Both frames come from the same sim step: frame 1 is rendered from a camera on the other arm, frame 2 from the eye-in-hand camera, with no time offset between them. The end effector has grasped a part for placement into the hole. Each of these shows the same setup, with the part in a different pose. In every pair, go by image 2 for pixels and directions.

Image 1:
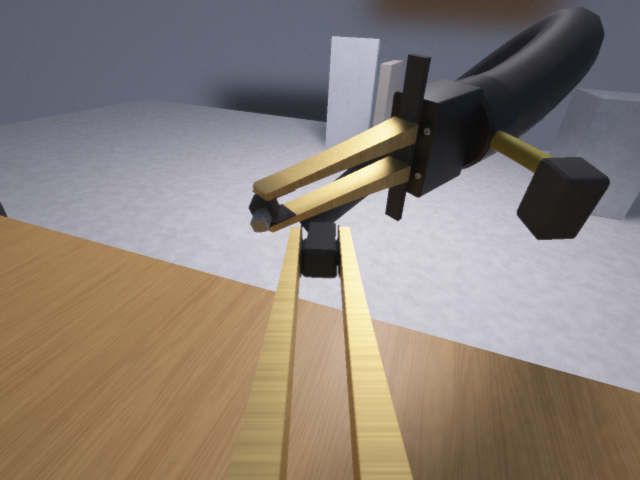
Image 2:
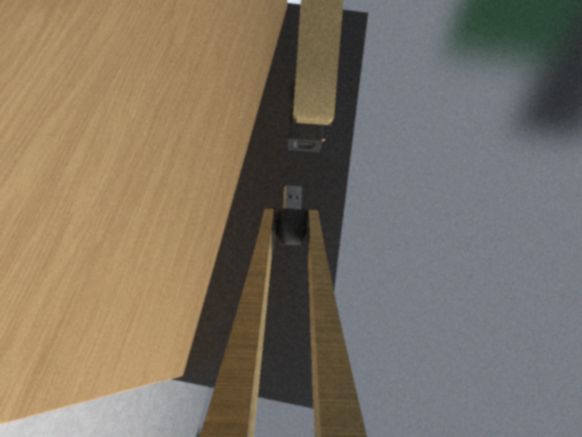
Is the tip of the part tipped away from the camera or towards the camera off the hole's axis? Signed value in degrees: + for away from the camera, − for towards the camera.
0
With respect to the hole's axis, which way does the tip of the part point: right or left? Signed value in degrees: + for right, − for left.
-2
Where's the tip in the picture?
(291, 187)
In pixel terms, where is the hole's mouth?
(304, 145)
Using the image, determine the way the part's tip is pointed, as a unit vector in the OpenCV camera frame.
[0.03, -0.99, 0.13]
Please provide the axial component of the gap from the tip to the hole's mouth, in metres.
0.010 m

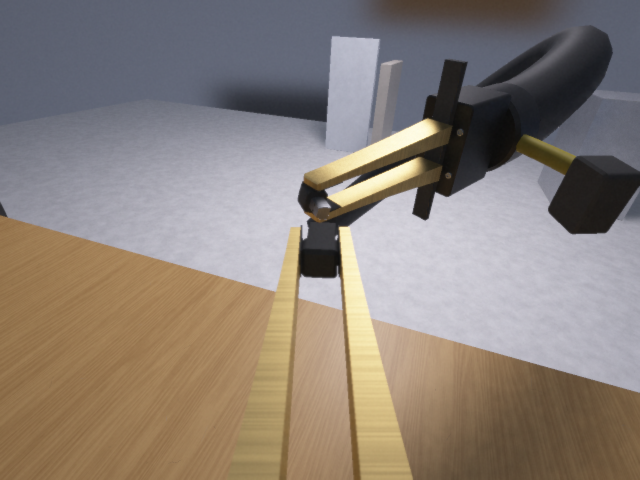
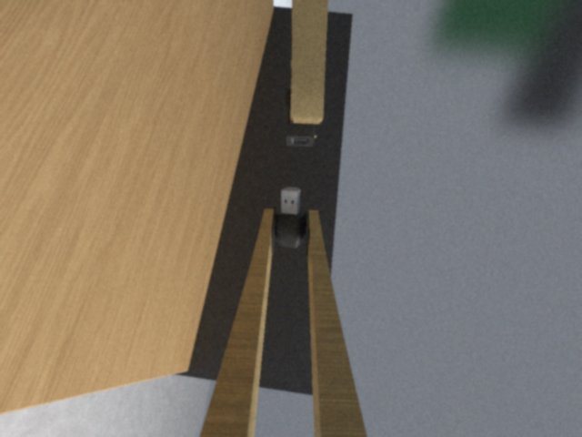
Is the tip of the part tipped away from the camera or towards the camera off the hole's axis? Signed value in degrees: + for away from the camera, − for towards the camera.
-24
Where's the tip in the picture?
(291, 188)
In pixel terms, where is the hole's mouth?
(299, 141)
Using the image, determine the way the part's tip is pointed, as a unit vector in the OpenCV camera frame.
[0.02, -0.96, -0.29]
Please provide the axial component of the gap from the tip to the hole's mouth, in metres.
0.024 m

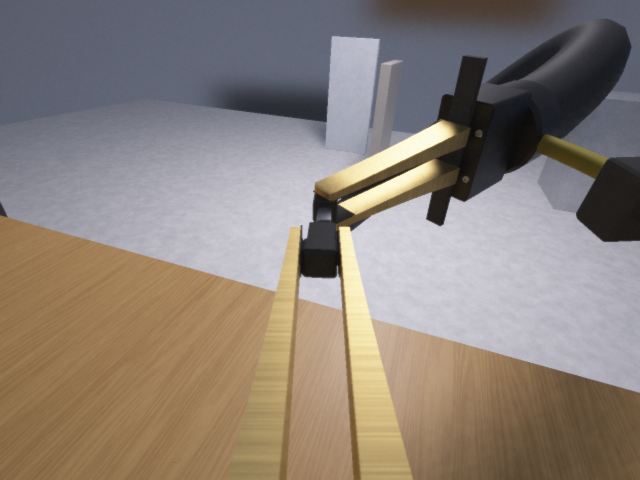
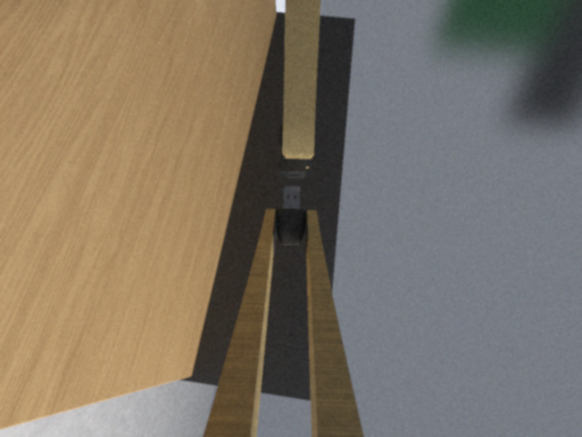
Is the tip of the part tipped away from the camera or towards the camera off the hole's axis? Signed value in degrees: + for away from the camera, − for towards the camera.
0
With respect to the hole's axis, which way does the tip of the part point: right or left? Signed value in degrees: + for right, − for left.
0
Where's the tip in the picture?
(292, 187)
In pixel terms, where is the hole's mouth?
(292, 174)
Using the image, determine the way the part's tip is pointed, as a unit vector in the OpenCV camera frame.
[0.03, -0.99, 0.13]
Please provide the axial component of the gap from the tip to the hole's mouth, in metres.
0.007 m
